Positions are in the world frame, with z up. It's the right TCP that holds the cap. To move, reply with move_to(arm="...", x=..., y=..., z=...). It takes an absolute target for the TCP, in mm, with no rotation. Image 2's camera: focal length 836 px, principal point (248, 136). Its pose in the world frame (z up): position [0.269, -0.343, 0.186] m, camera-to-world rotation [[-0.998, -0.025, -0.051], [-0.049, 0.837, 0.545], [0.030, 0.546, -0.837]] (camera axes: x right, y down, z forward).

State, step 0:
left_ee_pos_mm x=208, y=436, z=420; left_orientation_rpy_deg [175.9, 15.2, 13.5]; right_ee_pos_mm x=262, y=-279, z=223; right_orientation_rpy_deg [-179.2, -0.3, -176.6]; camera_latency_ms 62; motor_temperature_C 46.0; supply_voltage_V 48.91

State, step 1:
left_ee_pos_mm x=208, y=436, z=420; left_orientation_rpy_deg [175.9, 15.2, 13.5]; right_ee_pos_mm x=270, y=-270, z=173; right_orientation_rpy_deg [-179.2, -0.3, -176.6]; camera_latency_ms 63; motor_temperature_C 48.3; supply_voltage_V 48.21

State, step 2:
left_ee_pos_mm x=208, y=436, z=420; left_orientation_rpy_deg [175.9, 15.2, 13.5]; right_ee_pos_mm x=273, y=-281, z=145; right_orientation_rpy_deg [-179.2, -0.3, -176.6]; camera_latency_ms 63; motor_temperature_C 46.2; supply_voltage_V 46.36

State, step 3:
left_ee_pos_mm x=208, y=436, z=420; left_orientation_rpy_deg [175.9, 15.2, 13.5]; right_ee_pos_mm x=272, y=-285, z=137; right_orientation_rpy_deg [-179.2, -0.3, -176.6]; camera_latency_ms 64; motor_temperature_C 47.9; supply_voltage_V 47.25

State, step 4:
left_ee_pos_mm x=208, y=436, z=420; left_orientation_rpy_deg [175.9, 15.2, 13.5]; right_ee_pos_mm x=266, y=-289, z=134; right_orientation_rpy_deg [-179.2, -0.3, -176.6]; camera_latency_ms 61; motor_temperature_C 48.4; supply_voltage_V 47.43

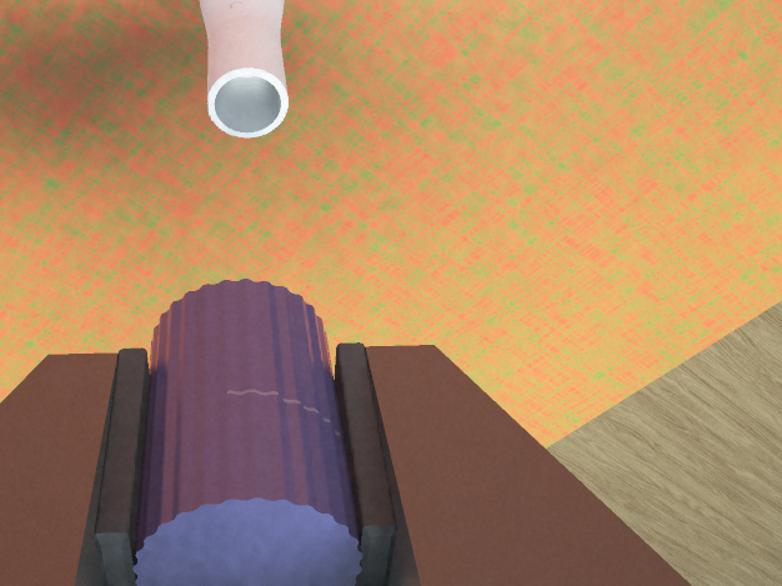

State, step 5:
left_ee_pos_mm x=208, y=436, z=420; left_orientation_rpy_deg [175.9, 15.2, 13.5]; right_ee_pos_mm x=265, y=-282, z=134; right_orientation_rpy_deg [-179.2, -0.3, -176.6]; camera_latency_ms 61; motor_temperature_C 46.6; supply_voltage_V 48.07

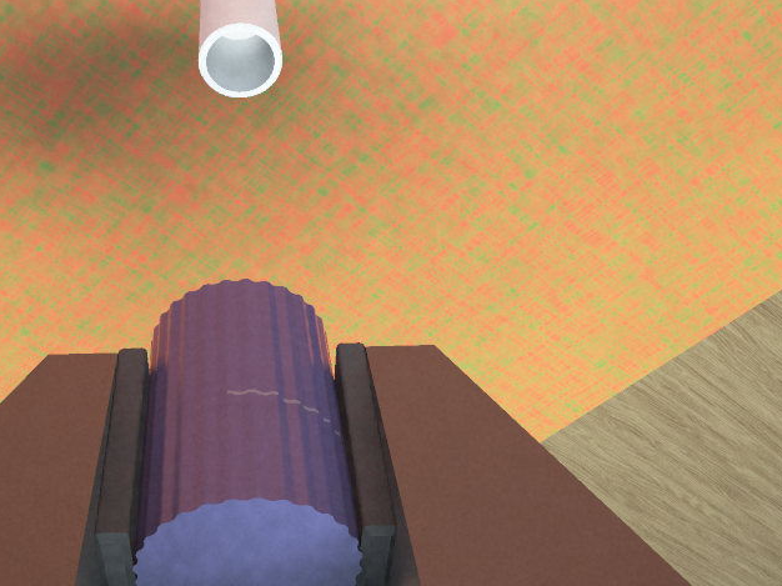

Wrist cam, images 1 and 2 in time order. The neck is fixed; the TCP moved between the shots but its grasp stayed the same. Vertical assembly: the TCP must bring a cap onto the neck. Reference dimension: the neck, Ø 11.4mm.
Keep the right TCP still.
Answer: move_to(arm="right", x=265, y=-282, z=134)

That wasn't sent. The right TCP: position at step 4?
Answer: x=266, y=-289, z=134
